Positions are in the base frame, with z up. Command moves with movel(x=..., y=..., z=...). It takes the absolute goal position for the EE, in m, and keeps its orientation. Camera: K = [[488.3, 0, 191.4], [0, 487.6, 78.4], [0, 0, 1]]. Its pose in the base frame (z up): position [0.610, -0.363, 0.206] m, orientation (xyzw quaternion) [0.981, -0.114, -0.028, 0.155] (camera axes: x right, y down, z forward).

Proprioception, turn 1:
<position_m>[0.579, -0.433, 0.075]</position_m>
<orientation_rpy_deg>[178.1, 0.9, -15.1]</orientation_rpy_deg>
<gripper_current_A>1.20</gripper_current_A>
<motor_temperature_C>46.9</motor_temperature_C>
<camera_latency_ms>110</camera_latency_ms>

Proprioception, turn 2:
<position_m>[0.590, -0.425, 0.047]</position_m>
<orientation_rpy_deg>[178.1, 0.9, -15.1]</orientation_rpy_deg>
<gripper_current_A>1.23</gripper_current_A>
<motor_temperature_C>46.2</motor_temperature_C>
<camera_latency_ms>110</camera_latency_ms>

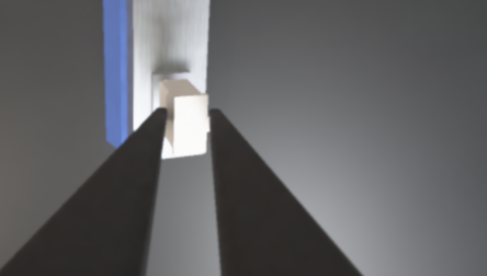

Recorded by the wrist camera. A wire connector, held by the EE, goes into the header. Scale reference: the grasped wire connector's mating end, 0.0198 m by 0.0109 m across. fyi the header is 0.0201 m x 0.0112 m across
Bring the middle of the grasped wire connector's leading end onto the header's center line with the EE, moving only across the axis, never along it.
movel(x=0.592, y=-0.430, z=0.046)
